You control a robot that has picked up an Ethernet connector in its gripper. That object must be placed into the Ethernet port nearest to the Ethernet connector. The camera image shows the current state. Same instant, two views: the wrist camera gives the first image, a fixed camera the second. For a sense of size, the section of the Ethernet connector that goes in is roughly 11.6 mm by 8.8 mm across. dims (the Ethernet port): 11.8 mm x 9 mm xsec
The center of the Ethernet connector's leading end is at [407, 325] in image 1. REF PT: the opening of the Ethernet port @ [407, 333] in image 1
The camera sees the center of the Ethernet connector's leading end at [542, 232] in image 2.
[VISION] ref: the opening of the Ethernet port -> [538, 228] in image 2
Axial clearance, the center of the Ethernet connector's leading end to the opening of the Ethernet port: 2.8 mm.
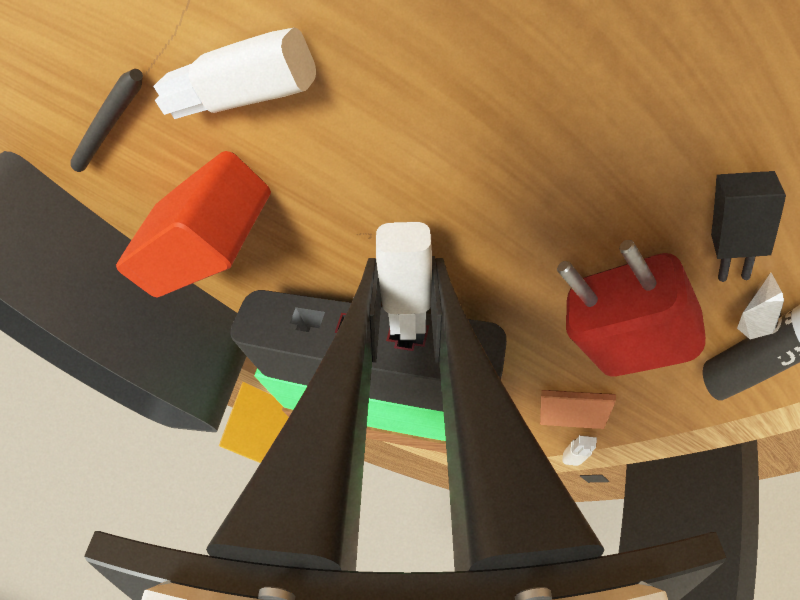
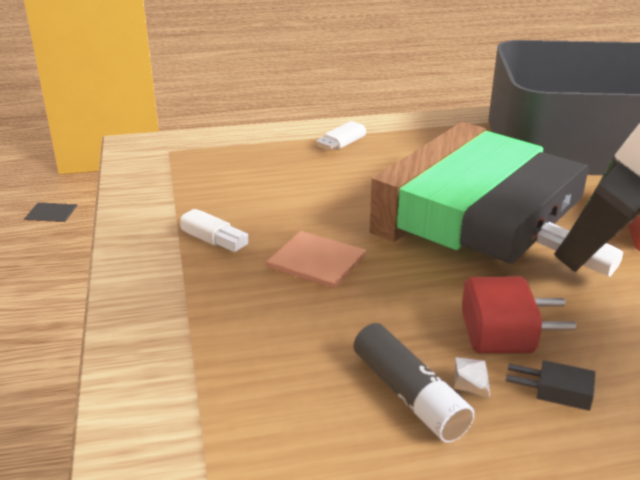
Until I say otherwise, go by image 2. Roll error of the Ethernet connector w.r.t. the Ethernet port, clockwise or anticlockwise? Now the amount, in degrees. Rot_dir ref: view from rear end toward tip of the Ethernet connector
14° anticlockwise
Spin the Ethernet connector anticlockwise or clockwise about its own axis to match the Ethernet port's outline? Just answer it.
clockwise
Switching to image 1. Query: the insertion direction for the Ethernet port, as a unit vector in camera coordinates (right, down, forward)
[0.11, 0.55, 0.83]
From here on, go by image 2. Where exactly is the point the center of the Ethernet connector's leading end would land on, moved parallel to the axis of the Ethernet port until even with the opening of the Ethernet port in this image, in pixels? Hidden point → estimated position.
[538, 230]
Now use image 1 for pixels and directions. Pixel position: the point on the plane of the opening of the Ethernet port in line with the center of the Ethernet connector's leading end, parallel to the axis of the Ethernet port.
[408, 329]
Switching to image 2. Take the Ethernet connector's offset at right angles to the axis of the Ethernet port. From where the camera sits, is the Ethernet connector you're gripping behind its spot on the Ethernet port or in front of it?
Behind
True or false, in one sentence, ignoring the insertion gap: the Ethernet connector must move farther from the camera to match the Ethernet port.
False, it must not move farther from the camera.
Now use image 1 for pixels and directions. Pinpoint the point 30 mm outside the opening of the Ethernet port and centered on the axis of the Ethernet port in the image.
[397, 281]
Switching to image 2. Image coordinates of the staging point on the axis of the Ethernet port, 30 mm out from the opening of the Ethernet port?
[590, 246]
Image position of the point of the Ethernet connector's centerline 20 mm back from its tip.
[575, 246]
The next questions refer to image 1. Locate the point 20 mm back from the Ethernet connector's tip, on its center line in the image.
[406, 289]
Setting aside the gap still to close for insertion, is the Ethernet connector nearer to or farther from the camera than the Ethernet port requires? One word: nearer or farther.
farther
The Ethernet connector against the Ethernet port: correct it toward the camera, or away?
toward the camera
